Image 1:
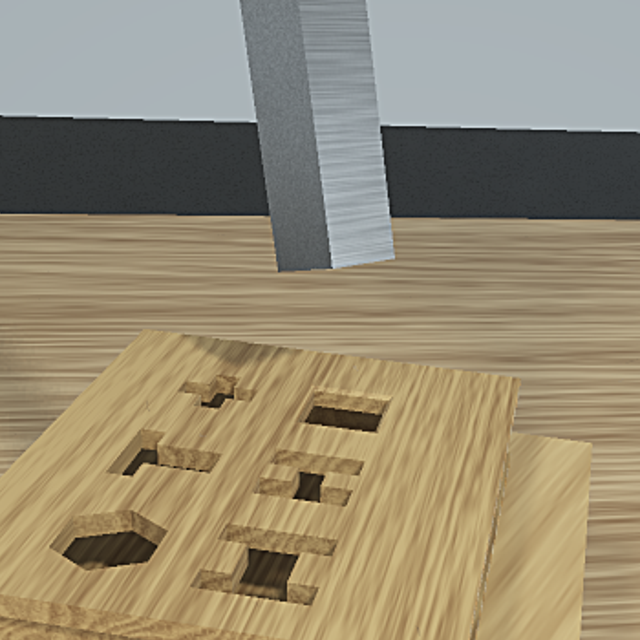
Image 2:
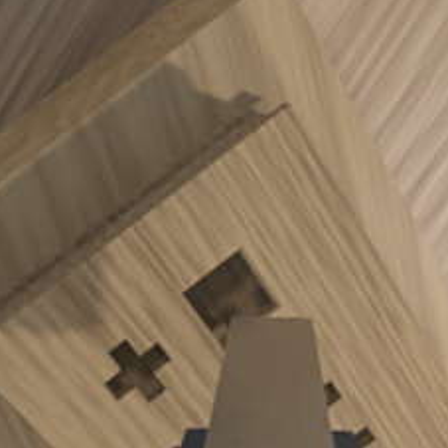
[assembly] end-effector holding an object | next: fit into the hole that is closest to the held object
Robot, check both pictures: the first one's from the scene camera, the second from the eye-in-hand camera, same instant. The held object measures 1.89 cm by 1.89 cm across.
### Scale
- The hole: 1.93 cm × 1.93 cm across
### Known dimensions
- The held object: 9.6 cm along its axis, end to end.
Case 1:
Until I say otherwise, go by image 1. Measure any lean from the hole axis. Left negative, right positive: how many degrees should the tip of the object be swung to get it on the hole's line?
-10°
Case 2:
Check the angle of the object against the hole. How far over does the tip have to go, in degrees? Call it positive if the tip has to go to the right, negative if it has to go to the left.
-10°
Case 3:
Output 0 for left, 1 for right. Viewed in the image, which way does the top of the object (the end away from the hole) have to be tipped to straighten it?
1
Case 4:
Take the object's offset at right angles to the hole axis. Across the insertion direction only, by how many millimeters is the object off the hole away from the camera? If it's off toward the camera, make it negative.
-2.3 mm
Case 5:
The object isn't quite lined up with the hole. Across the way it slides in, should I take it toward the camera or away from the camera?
away
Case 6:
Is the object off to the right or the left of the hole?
It's off to the left.
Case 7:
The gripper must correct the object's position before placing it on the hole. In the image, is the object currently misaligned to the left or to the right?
To the left
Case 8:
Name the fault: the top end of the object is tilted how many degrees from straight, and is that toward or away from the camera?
16 degrees away from the camera
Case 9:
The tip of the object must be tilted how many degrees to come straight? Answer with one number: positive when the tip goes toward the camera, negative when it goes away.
-16°
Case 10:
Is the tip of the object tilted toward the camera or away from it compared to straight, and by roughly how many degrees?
Toward the camera, 16°
